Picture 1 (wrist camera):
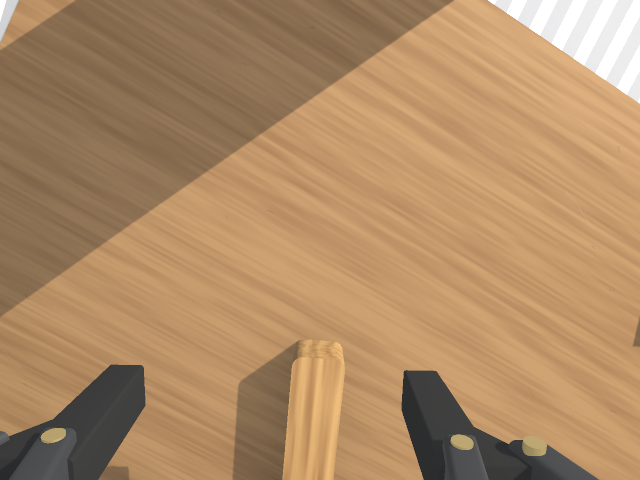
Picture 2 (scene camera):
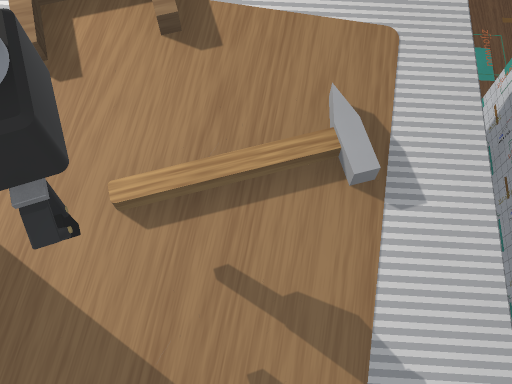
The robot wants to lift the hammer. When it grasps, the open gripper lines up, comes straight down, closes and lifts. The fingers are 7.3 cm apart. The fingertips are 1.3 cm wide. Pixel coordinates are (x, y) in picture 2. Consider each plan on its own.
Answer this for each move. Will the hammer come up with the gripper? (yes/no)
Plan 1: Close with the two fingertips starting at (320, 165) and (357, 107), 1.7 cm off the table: yes
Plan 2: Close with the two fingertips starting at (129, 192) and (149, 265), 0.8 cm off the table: no
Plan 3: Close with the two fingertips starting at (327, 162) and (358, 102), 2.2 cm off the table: yes
